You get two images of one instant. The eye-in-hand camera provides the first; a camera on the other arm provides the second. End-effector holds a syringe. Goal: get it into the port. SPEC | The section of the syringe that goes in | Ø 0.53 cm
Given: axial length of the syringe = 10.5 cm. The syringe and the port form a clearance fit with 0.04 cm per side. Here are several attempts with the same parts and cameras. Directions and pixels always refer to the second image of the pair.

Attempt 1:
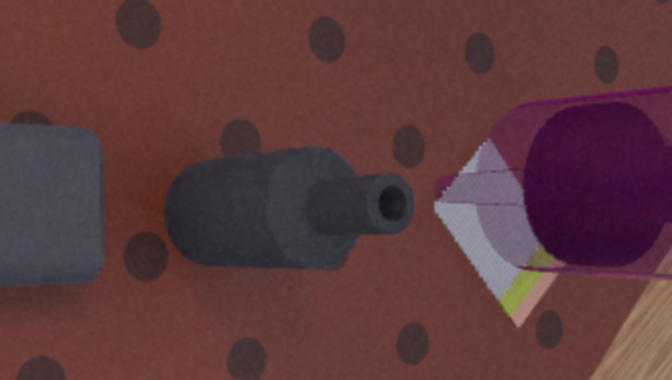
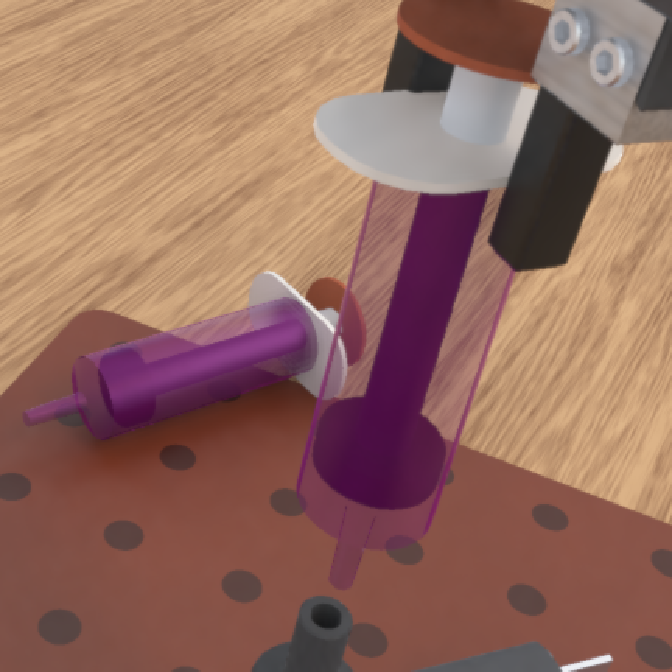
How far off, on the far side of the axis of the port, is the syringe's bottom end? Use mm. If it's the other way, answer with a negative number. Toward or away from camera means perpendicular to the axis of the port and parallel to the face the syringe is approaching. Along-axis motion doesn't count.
-1.8

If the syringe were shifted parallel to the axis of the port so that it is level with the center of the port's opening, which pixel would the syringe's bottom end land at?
[328, 624]

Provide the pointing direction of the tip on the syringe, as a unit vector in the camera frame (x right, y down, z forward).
[-0.16, 0.84, 0.52]

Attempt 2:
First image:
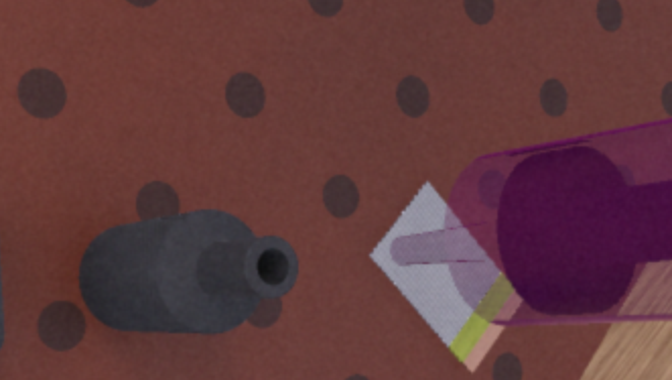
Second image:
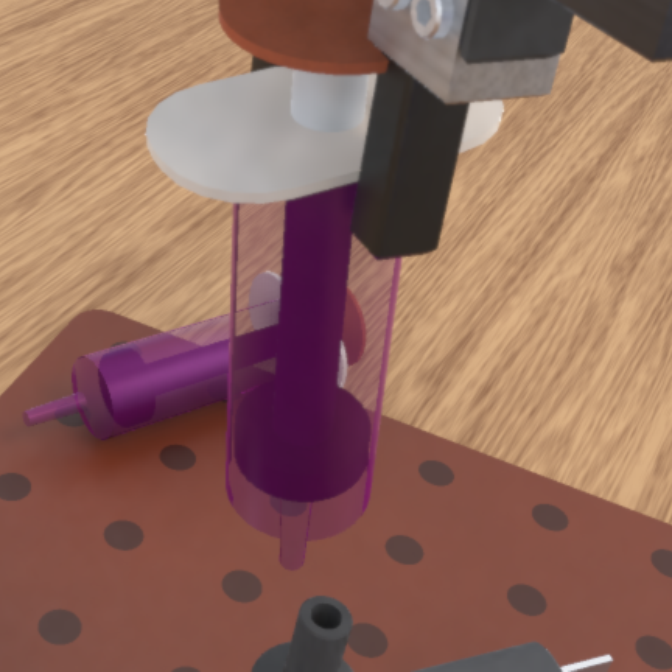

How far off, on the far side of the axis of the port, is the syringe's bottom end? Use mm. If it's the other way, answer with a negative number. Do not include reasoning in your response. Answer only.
-7.2

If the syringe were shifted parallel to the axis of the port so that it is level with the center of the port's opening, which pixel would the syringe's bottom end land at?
[273, 632]

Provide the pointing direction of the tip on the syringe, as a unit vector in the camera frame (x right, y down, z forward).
[-0.02, 0.79, 0.62]

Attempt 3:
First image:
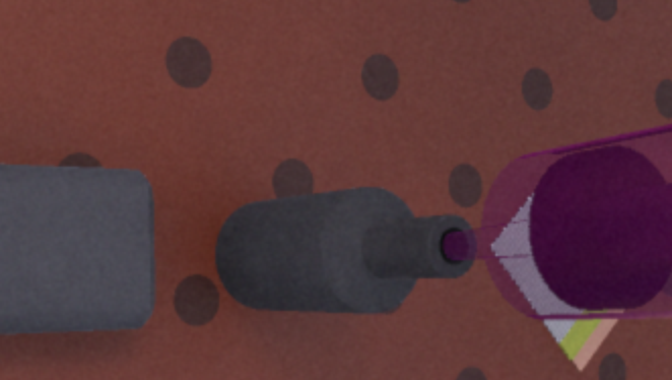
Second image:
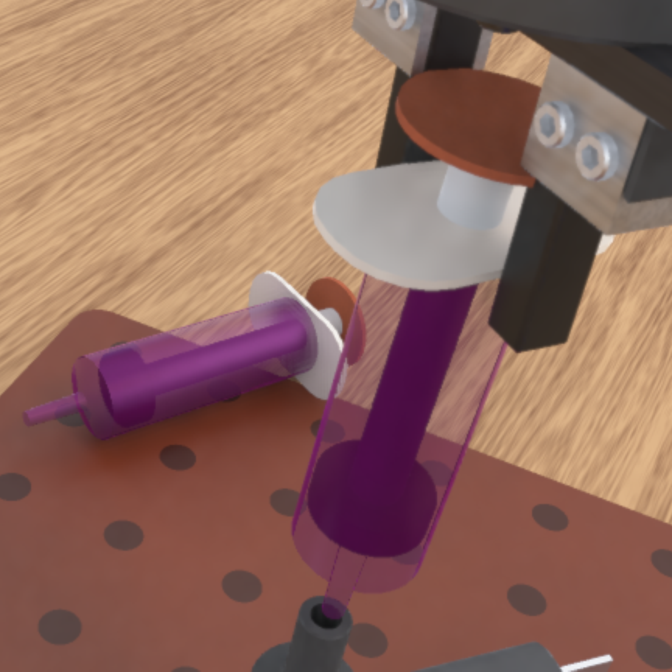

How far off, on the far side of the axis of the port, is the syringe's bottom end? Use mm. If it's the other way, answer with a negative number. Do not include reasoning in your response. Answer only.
0.8

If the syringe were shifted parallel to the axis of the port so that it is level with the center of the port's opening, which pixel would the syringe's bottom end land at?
[331, 614]

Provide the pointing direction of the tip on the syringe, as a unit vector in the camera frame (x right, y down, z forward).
[-0.16, 0.80, 0.58]
